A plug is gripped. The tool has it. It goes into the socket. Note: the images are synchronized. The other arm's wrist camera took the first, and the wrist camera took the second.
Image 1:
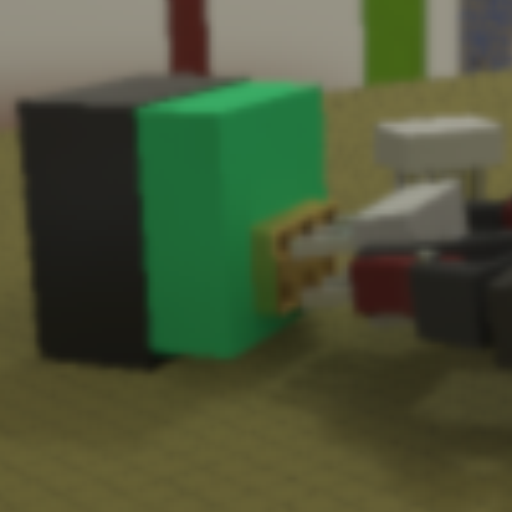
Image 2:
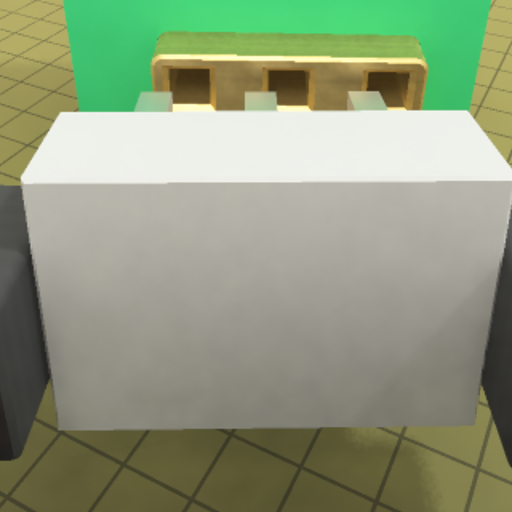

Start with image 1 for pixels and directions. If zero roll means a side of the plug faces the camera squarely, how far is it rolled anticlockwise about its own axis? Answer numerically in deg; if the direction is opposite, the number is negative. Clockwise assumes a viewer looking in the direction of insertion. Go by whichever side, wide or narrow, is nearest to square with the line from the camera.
11
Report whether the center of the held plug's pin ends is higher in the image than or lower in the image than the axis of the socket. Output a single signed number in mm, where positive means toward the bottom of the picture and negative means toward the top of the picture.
0.8
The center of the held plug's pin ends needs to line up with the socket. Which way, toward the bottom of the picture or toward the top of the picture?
Up
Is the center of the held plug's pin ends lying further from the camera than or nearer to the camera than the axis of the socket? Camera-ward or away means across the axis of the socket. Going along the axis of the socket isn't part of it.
Nearer
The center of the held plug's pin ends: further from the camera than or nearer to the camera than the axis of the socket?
Nearer
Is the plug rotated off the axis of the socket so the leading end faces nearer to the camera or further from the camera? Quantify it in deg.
1° further
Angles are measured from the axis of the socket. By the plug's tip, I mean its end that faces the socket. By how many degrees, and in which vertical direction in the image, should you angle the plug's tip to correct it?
10° up
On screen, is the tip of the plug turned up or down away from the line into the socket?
down
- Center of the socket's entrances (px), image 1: (309, 257)
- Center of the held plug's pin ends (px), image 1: (320, 261)
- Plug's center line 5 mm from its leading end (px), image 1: (340, 259)
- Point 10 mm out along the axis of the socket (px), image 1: (347, 260)
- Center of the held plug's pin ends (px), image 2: (259, 152)
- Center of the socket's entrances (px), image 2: (286, 133)
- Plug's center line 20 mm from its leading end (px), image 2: (264, 241)
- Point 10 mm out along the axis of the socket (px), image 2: (288, 180)
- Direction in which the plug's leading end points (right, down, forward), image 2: [-0.02, -0.41, 0.91]
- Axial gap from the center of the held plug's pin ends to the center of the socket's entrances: 4.6 mm
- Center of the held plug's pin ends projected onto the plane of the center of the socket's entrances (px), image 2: (260, 132)
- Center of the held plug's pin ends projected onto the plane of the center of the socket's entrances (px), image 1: (303, 260)
